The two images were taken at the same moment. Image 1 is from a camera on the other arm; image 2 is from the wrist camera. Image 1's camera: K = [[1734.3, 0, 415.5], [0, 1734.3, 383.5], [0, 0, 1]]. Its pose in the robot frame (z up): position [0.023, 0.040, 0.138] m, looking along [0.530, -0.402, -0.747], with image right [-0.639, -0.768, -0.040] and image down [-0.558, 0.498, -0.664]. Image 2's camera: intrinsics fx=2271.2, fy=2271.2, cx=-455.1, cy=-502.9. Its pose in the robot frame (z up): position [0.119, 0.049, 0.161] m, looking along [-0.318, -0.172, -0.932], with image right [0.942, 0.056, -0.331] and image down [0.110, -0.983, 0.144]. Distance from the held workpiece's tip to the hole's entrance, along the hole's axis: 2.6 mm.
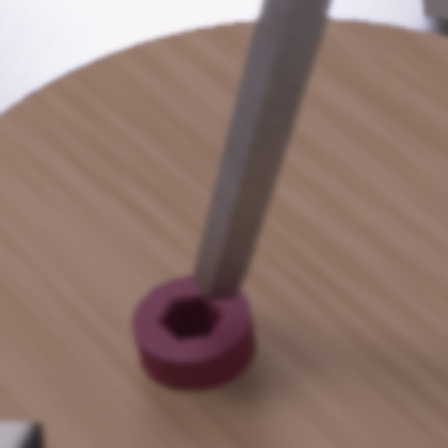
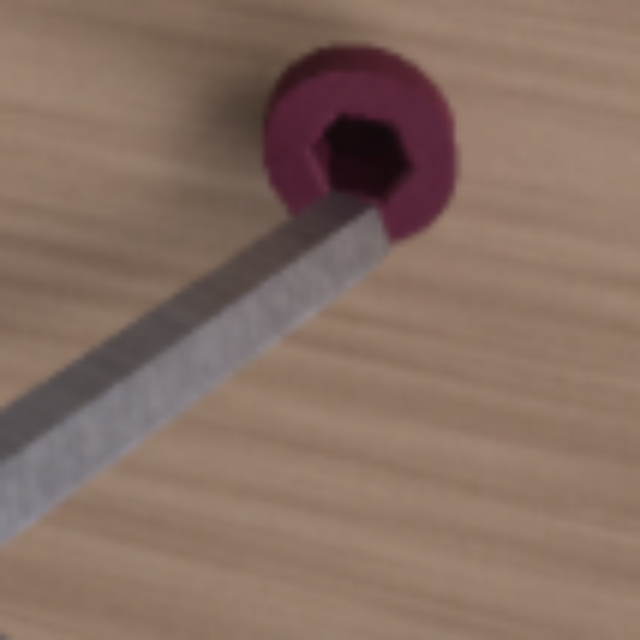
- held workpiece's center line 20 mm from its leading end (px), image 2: (189, 345)
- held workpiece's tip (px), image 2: (352, 231)
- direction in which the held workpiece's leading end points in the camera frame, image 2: [0.69, -0.07, 0.72]
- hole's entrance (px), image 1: (191, 317)
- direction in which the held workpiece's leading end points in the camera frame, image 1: [-0.22, 0.37, 0.90]

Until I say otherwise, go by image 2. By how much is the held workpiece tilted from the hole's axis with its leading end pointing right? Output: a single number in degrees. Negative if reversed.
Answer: +24

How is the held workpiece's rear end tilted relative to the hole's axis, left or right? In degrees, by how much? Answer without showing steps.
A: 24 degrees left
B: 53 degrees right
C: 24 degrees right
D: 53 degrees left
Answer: A
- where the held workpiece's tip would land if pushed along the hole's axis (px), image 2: (352, 212)
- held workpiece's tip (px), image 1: (219, 279)
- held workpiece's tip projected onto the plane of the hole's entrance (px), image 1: (222, 298)
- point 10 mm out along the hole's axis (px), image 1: (176, 239)
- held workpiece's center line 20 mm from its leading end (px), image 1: (247, 177)
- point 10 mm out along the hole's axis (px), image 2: (359, 231)

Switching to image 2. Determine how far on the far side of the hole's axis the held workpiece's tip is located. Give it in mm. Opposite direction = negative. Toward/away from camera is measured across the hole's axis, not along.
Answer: +4

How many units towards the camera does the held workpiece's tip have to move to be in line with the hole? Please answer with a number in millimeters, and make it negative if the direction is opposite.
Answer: +4

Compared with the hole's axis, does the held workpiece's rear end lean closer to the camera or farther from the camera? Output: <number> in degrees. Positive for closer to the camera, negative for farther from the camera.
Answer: +4

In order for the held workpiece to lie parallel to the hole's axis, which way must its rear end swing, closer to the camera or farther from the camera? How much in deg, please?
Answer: 4 degrees farther
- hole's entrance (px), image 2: (359, 158)
